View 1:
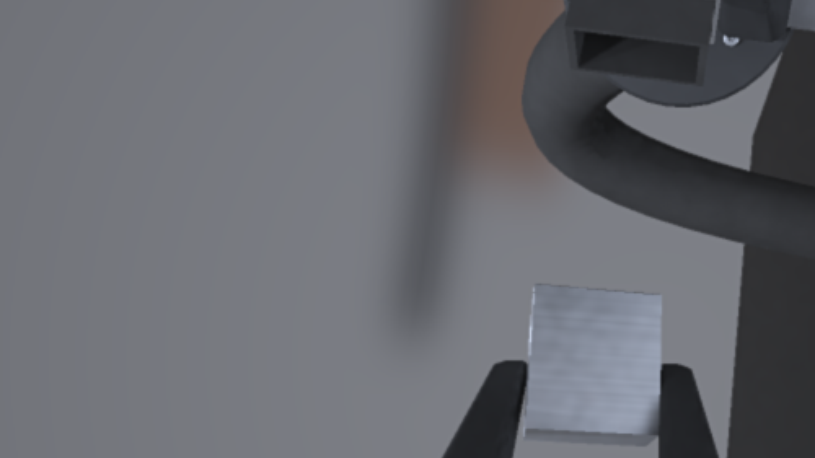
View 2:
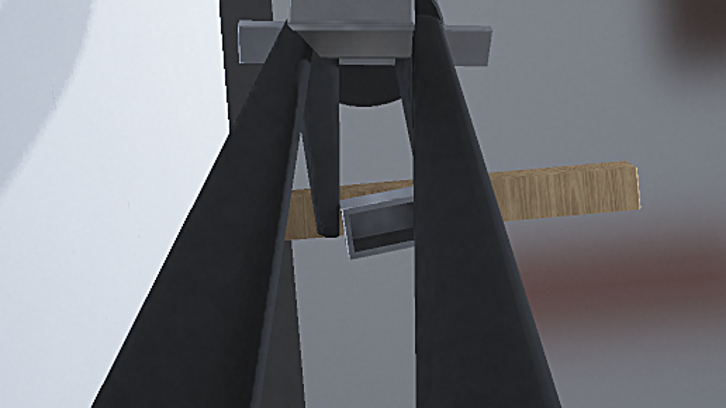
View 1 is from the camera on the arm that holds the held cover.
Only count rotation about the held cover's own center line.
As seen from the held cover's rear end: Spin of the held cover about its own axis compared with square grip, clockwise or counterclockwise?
clockwise
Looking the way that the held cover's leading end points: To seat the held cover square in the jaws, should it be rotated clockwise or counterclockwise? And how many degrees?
counterclockwise, 10°
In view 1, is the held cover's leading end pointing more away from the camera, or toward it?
away
